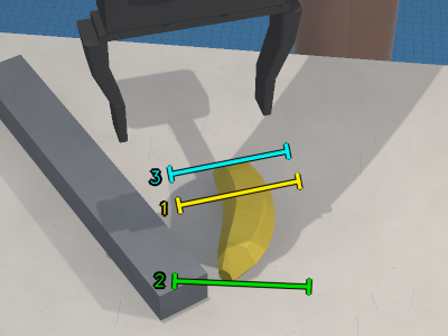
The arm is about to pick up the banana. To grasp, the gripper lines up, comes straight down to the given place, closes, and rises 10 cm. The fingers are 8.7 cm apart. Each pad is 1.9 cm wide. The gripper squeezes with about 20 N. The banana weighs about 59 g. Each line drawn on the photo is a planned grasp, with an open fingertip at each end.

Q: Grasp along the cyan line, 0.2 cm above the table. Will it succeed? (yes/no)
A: no
